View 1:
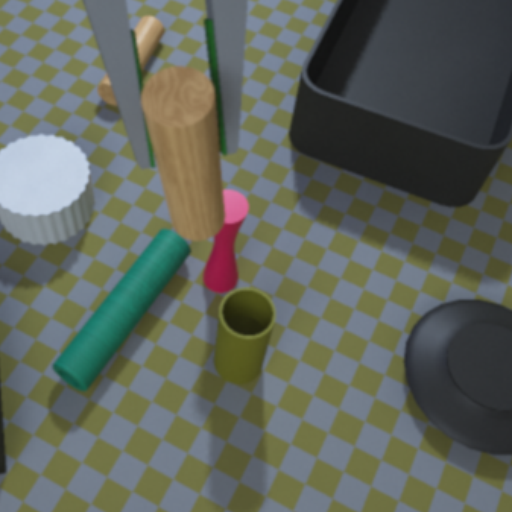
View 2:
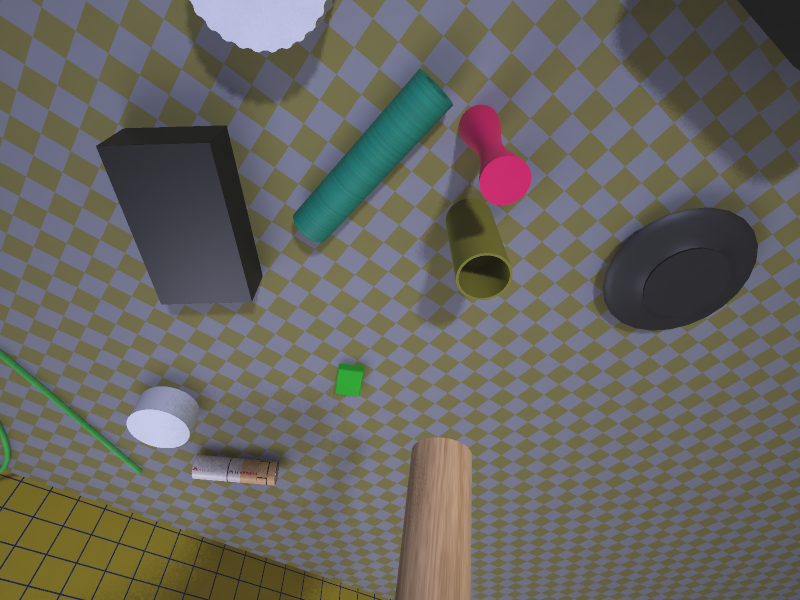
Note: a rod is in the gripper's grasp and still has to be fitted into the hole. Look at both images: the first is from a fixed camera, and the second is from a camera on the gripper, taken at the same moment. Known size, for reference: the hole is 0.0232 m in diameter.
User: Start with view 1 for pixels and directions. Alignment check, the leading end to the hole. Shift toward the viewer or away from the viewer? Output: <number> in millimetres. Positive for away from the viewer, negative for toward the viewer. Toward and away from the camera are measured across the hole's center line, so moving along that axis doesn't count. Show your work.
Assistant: View 1: leading end at (198, 216), hole at (247, 312)
View 2: leading end at (441, 453), hole at (484, 277)
Let g be the gap along the axis, d the offset away from view 1's camera, and s the offset to the right in view 1
s ≈ -23.5 mm
In view 1 it looks 28.4 mm out along the axis: 0.45 g + 0.89 d + 0.07 s = 28.4
In view 2 it looks 48.6 mm out along the axis: 0.57 g - 0.66 d + 0.48 s = 48.6
Solving: g = 90.9 mm, d = -12.2 mm
=> 12.2
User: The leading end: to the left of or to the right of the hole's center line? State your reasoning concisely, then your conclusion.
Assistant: Leading end at (198, 216), hole at (247, 312)
Gap along the axis ≈ 90.3 mm
Pushed straight in, it lands at (192, 329)
Its miss has a component of 52.4 px to the left
Scale that way ≈ 2.23 px/mm
Offset = 52.4 / 2.23 = 23.5 mm
=> left
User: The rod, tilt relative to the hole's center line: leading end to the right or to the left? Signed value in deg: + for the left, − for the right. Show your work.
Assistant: Leading end at (198, 216)
50 mm back along its center line: (184, 134)
If it were straight, that would be at (202, 114)
The difference has a component of 15.2 px to the left
At about 3.65 px/mm, that's 15.2 / 3.65 = 4.2 mm
Its tail end leans asin(4.2 / 50) = 5° that way, so its leading end points to the right
=> -5
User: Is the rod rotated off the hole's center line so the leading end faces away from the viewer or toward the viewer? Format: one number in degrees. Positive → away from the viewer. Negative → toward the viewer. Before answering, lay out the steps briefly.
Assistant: Leading end at (198, 216)
50 mm back along its center line: (184, 134)
If it were straight, that would be at (202, 114)
The difference has a component of 20.5 px toward the viewer
At about 2.8 px/mm, that's 20.5 / 2.8 = 7.3 mm
Its tail end leans asin(7.3 / 50) = 8° that way, so its leading end points away from the viewer
=> 8
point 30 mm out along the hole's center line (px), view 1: (253, 280)
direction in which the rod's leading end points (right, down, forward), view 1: [0.07, 0.40, 0.91]
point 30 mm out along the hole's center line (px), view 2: (495, 318)
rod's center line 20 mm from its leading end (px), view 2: (437, 520)
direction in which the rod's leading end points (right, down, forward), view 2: [0.12, -0.68, 0.73]
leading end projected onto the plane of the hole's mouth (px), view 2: (426, 285)
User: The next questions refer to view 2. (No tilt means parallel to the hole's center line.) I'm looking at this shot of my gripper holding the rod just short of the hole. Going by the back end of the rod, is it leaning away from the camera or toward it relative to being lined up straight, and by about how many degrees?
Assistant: Away from the camera, 5°
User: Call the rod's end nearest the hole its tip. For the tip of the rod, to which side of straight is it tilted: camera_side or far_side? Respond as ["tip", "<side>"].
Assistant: ["tip", "camera_side"]
